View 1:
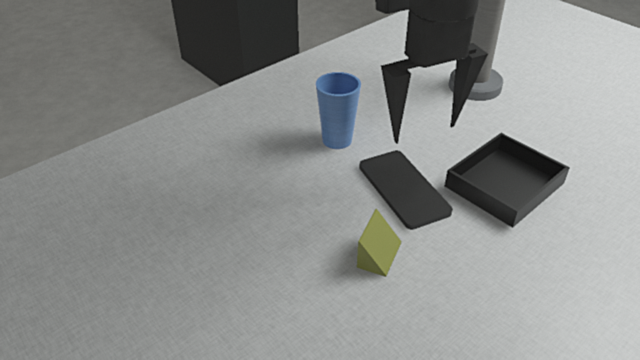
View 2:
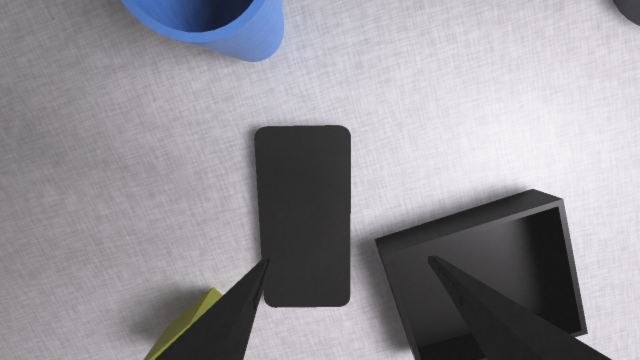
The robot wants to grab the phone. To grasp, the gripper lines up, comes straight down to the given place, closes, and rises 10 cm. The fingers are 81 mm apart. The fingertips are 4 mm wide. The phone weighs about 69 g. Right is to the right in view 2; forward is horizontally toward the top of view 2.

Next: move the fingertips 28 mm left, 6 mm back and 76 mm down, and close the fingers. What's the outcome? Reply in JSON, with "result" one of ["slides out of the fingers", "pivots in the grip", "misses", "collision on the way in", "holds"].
{"result": "holds"}

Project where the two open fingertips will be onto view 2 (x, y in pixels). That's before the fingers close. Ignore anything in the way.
(251, 222) and (356, 220)

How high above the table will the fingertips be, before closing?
6 mm

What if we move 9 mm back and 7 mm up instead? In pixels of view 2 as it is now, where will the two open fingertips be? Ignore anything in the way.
(269, 285) and (431, 283)

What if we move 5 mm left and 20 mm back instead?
(263, 296) and (415, 294)

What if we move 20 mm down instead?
(276, 245) and (415, 243)

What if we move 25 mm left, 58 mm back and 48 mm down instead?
(249, 304) and (362, 303)
